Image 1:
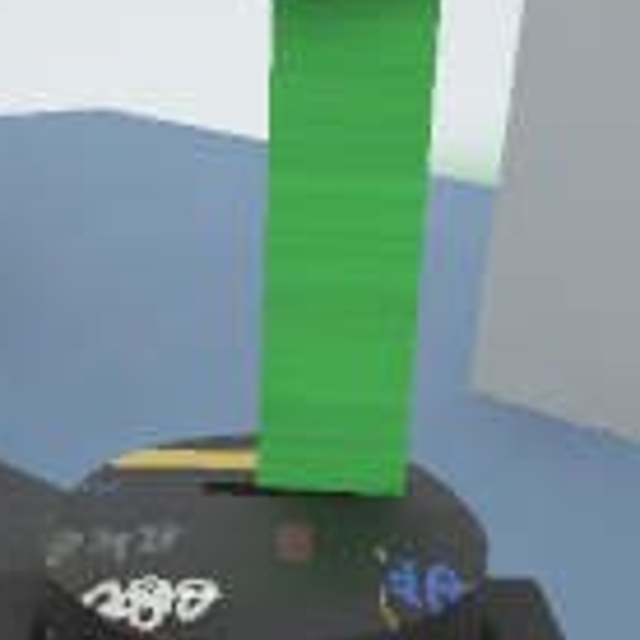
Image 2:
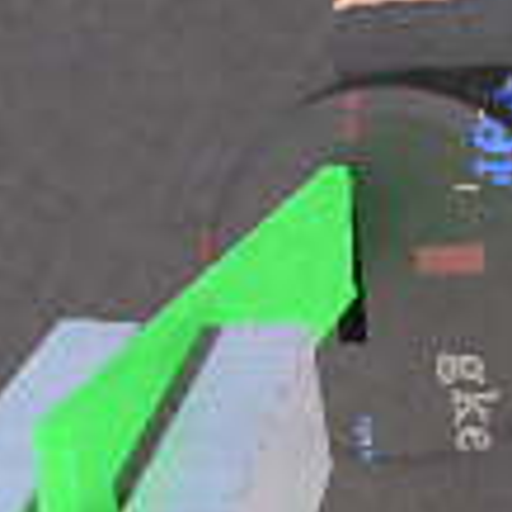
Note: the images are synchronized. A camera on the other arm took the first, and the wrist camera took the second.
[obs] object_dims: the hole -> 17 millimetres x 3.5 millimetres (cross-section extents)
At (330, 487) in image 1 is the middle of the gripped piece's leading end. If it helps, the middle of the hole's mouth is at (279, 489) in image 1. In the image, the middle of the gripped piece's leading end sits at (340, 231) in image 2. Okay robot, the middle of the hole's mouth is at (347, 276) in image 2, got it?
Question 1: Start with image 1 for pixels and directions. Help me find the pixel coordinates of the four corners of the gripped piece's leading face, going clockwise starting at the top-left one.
(259, 477), (402, 486), (403, 497), (257, 488)
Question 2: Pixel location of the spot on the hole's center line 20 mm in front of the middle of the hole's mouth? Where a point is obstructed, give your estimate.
(282, 316)
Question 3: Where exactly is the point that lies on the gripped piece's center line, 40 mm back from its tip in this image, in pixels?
(349, 126)
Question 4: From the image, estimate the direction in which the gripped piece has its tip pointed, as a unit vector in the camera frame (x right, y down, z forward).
[-0.03, 0.94, 0.35]
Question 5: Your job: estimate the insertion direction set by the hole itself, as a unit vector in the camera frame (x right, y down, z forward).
[-0.01, 0.95, 0.31]
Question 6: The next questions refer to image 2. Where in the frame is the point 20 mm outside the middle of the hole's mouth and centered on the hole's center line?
(297, 330)
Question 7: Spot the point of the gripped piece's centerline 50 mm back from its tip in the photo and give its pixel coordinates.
(210, 371)
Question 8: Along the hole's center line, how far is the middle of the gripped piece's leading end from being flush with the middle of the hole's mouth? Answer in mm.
0 mm
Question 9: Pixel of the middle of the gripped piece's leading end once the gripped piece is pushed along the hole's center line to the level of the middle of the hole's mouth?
(341, 231)
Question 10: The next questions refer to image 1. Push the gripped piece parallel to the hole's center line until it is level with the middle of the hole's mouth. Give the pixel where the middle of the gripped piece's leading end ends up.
(330, 490)
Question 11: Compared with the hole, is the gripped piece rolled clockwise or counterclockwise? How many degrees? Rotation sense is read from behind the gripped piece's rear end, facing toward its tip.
clockwise, 2°
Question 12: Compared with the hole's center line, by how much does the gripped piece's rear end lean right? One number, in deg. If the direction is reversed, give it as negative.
1
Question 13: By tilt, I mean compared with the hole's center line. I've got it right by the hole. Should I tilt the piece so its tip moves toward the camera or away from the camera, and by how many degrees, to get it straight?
Tip toward the camera, 2°
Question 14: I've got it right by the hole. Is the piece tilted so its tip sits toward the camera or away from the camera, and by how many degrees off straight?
Tip away from the camera, 2°
